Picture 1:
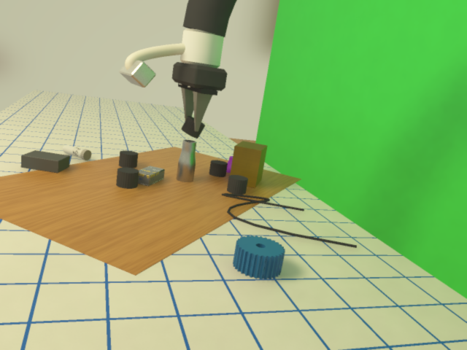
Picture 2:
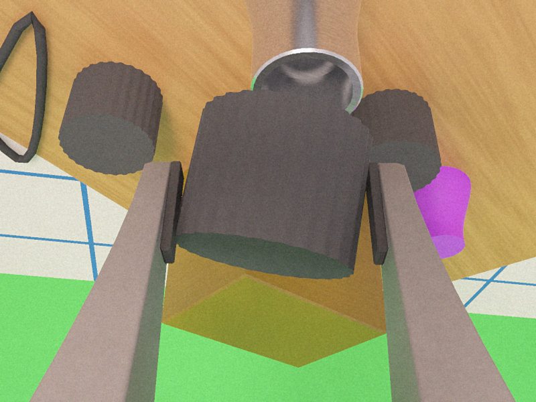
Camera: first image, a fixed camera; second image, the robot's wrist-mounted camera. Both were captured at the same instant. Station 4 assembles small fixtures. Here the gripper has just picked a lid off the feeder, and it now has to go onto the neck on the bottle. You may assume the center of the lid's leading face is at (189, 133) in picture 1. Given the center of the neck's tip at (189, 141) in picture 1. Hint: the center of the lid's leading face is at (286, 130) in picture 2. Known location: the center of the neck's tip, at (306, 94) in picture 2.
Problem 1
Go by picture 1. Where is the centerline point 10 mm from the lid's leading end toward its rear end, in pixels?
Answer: (193, 127)

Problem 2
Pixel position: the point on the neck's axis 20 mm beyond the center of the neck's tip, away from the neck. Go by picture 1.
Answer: (191, 127)

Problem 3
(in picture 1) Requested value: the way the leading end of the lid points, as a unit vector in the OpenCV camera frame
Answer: [-0.51, 0.83, 0.22]

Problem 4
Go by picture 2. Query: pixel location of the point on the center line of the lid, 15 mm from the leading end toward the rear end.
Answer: (269, 221)

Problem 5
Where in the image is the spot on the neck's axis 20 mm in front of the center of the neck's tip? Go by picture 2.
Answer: (310, 186)

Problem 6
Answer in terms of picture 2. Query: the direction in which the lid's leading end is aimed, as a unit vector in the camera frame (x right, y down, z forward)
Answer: [0.18, -0.94, 0.28]

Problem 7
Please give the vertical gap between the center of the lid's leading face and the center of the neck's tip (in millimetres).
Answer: 12 mm

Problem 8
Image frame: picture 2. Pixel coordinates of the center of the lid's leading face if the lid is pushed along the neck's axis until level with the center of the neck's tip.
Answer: (286, 79)

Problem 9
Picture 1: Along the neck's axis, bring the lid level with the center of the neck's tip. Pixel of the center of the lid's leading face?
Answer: (188, 141)

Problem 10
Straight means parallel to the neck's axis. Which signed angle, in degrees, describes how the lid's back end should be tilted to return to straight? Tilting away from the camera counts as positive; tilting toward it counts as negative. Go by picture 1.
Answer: +2°

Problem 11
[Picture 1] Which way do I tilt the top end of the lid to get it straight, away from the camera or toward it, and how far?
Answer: Away from the camera, 2 degrees

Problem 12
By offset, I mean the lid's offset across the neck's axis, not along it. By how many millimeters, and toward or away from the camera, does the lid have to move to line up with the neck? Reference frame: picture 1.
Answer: 5 mm away from the camera.

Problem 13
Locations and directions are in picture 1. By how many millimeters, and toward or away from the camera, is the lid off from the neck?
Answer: 5 mm toward the camera.

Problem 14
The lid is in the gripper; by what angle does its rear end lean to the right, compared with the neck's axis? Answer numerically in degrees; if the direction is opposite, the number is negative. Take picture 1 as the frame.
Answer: 22

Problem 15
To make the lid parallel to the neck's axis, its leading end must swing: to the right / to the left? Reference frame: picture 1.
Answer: Right
